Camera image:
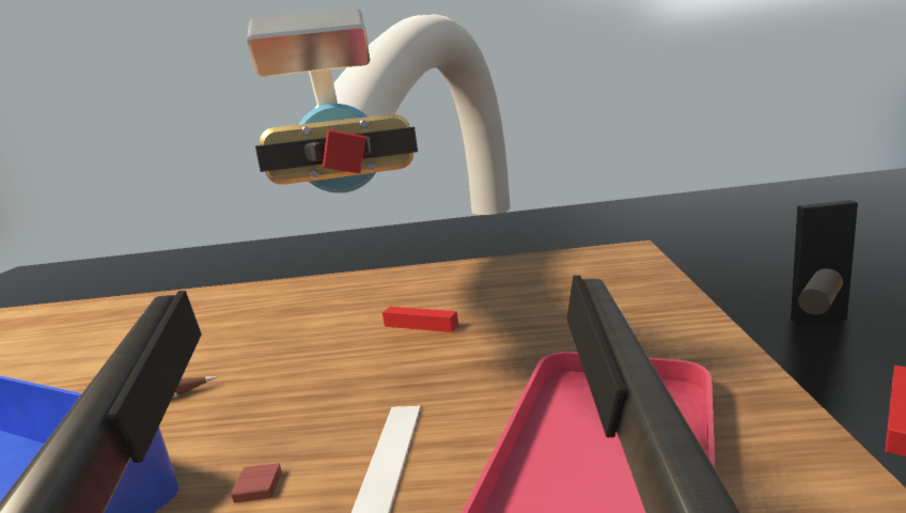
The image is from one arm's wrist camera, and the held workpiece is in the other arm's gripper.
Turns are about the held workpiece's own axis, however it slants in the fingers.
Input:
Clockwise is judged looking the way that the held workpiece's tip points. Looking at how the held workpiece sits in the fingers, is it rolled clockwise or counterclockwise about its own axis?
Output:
counterclockwise
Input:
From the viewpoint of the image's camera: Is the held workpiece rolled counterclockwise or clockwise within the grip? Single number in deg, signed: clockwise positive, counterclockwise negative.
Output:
17
